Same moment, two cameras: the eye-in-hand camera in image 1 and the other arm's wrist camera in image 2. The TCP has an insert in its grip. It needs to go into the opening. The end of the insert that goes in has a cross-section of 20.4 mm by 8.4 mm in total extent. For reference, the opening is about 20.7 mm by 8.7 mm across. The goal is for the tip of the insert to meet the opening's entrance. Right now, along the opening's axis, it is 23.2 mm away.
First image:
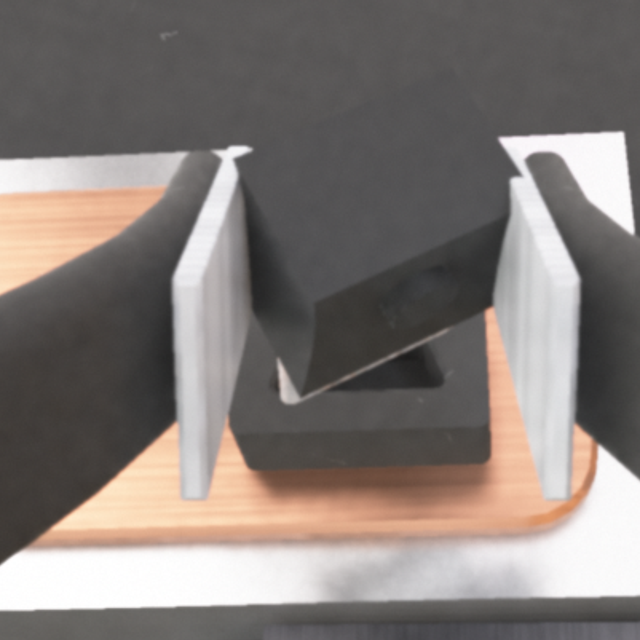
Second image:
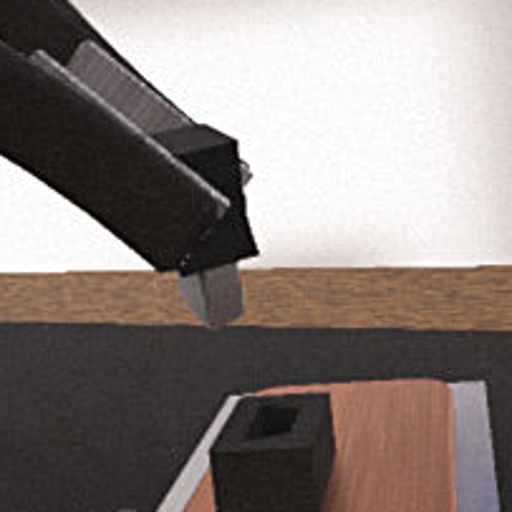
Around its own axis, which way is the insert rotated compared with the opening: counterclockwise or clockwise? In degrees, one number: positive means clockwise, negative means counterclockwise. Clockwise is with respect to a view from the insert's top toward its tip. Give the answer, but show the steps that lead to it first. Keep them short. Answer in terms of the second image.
Across its tip, its midline runs from (196, 314) to (235, 302)
Matched to the opening, that would run from (195, 310) to (236, 306)
So it's rolled about 29° counterclockwise
Answer: -29
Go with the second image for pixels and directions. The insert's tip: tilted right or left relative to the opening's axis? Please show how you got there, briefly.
Tip at (215, 308)
30 mm back along its center line: (185, 157)
If it were straight, that would be at (196, 152)
The difference has a component of 11.0 px left
At about 5.44 px/mm, that's 11.0 / 5.44 = 2.0 mm
Its top leans asin(2.0 / 30) = 4° that way, so its tip points right
Answer: Right
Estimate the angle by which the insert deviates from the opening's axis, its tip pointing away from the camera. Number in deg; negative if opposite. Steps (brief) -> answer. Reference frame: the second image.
If it were straight, the insert would be seen about 78° from end-on
It's seen about 68° from end-on
Its top leans 78 - 68 = 10° closer to the camera, so its tip points farther from the camera
Answer: 10
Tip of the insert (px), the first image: (354, 335)
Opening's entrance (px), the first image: (358, 355)
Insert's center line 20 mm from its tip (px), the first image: (371, 249)
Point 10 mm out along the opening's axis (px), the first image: (351, 319)
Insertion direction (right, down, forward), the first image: [0.08, 0.51, 0.86]
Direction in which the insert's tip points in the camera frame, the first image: [-0.09, 0.48, 0.87]
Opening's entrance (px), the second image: (272, 419)
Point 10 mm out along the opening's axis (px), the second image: (267, 370)
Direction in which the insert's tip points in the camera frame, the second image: [0.17, 0.94, 0.30]
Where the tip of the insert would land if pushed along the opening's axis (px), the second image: (230, 424)
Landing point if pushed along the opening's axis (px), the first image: (371, 418)
